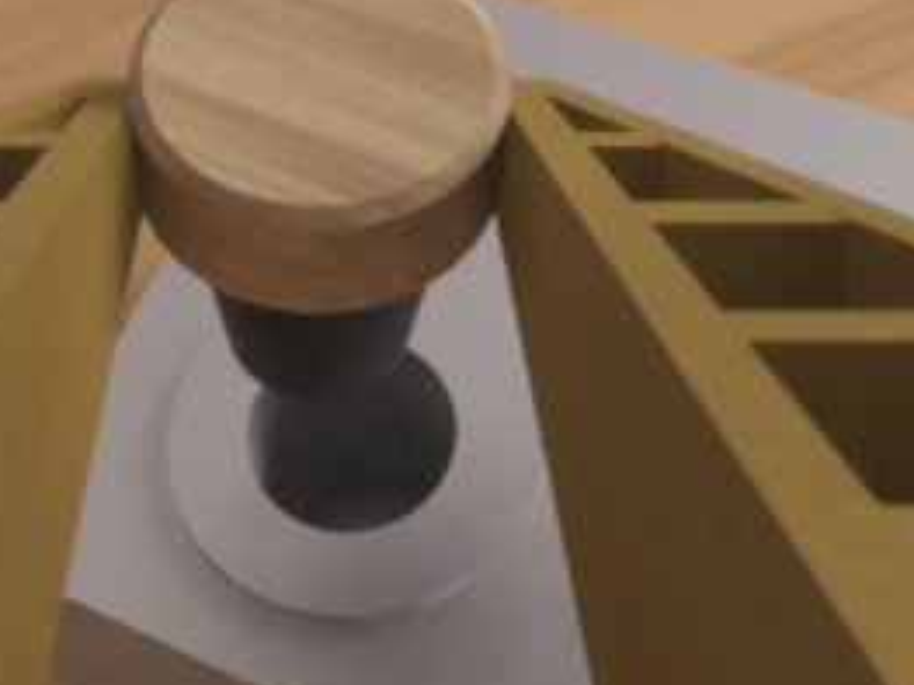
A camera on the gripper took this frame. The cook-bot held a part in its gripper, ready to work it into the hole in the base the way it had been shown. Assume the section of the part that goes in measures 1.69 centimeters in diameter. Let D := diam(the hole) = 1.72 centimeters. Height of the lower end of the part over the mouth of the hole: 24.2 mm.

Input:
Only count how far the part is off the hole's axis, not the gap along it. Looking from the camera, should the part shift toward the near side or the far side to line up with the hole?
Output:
Far side
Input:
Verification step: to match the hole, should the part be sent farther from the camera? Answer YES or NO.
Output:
YES
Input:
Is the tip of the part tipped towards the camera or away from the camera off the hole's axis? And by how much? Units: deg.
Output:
towards, 5 degrees
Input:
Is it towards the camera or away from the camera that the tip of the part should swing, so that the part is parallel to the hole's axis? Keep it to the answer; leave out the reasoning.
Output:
away
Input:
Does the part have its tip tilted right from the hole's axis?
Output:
no
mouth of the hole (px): (351, 430)
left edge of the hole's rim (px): (248, 456)
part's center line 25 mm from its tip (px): (318, 84)
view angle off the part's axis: 35 degrees
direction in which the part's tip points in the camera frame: [0.00, 0.73, 0.68]
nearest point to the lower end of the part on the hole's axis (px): (315, 279)
